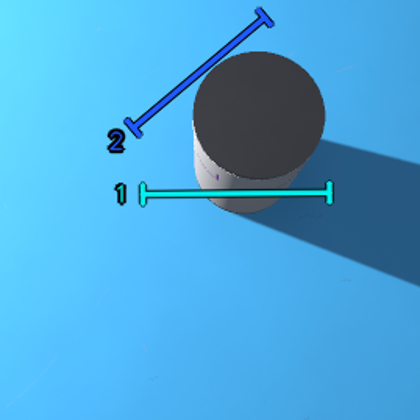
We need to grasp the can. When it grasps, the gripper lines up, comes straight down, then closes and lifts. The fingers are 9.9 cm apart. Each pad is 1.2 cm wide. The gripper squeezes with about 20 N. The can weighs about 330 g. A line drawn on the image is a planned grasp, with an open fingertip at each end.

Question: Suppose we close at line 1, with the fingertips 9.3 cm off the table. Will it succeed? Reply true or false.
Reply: false
